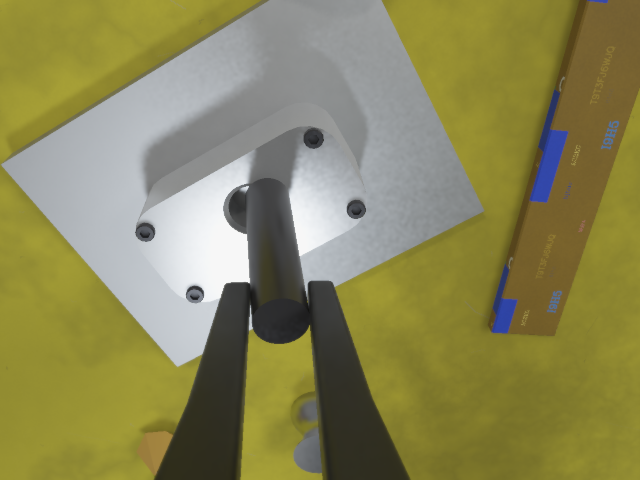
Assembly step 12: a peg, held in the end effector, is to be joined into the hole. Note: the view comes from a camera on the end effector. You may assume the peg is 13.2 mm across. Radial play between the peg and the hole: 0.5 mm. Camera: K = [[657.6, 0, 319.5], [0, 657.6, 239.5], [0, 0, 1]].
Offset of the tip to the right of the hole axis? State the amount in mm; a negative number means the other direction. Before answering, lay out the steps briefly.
Tip at (267, 197), hole at (252, 209)
Gap along the axis ≈ 0.8 mm
Pushed straight in, it lands at (267, 196)
Its miss has a component of 14.7 px right
Scale that way ≈ 3.36 px/mm
Offset = 14.7 / 3.36 = 4.4 mm
Final answer: 4.4

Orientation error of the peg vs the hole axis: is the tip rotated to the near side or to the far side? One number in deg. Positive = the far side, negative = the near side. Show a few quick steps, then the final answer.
If it were straight, the peg would be seen about 25° from end-on
It's seen about 29° from end-on
Its rear end leans 29 - 25 = 4° to the far side, so its tip points to the near side
Final answer: -4

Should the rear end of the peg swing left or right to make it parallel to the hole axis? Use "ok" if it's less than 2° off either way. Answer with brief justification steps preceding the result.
Tip at (267, 197)
50 mm back along its center line: (278, 301)
If it were straight, that would be at (265, 288)
The difference has a component of 13.9 px right
At about 4.33 px/mm, that's 13.9 / 4.33 = 3.2 mm
Its rear end leans asin(3.2 / 50) = 4° that way, so its tip points left
Final answer: Left

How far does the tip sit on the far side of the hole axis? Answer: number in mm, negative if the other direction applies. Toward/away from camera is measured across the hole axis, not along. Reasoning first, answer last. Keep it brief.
Tip at (267, 197), hole at (252, 209)
Gap along the axis ≈ 0.8 mm
Pushed straight in, it lands at (267, 196)
Its miss has a component of 13.7 px to the near side
Scale that way ≈ 3.04 px/mm
Offset = 13.7 / 3.04 = 4.5 mm
Final answer: -4.5

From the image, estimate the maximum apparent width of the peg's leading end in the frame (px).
44 px

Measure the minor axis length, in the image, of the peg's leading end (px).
39 px

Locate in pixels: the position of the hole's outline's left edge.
(228, 208)

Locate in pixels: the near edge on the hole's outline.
(252, 188)

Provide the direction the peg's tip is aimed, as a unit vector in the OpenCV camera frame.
[-0.12, -0.54, 0.83]
